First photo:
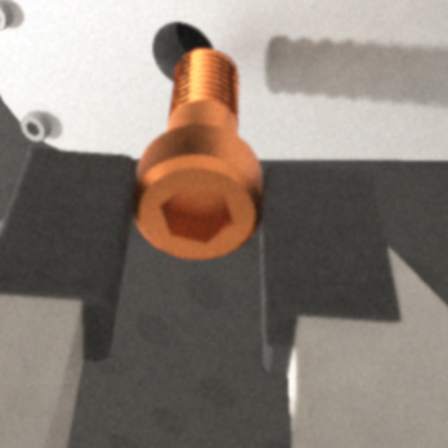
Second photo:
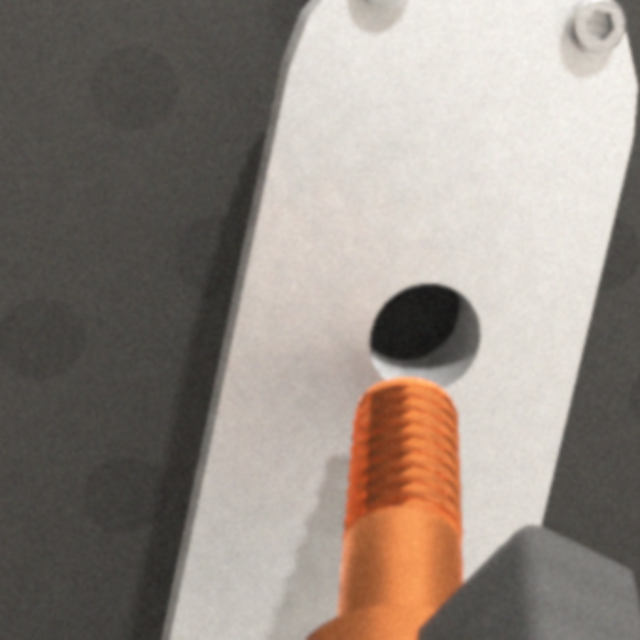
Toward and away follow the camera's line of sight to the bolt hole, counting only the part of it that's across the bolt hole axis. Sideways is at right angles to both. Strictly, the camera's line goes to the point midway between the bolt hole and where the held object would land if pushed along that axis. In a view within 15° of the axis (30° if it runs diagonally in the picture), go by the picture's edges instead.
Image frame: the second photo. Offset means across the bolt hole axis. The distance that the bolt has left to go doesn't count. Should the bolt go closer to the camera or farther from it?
Closer
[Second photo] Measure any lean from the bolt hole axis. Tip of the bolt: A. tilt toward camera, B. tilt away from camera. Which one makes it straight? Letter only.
B
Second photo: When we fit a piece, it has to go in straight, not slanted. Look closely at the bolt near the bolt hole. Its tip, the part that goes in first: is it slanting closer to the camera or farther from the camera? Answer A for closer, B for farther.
A
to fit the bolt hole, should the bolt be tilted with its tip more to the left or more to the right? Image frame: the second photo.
left
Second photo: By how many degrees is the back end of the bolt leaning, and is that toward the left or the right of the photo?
19°, toward the left.
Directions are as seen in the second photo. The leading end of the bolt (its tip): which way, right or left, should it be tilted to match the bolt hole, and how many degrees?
Left, 19°
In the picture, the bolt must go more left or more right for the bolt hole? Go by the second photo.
More right
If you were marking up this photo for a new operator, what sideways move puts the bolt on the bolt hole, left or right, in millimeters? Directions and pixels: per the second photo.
Right, 4 mm
